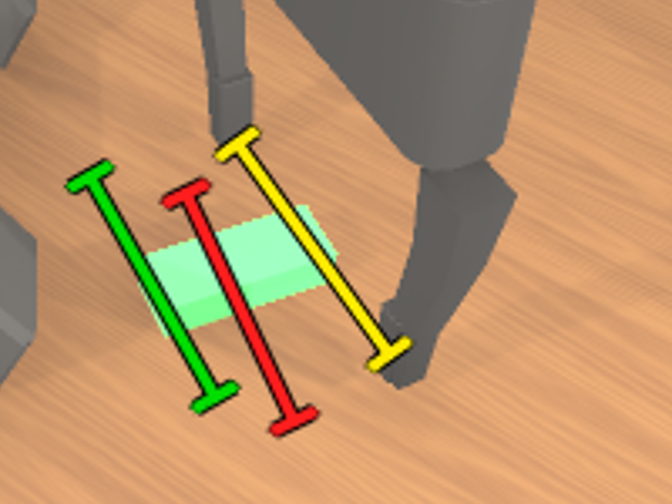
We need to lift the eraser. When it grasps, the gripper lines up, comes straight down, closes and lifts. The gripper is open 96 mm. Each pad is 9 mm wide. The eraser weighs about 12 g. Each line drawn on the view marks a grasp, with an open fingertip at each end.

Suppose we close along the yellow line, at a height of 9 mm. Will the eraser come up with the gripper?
Yes.
